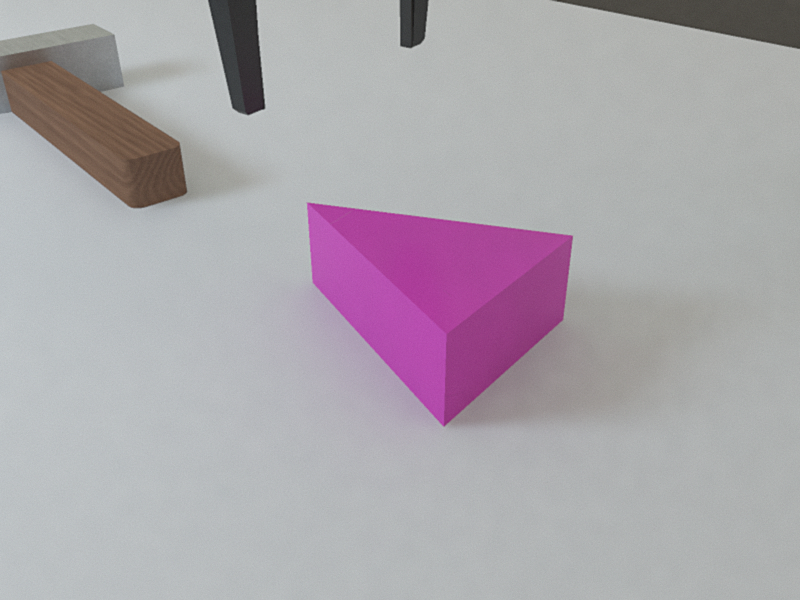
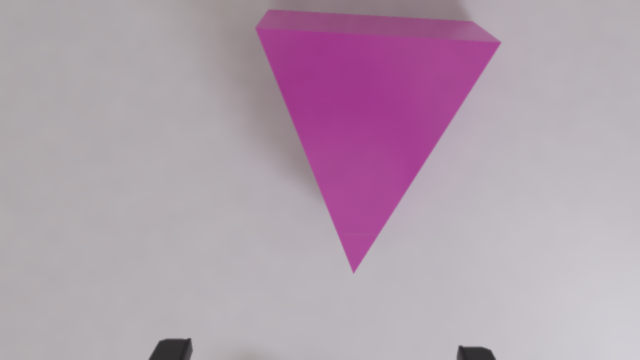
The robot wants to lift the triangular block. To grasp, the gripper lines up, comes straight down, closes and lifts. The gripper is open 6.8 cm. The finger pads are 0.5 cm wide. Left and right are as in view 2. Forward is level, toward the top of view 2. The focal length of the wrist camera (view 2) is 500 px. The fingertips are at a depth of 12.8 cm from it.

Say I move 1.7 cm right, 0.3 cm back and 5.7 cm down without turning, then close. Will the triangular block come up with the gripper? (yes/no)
yes
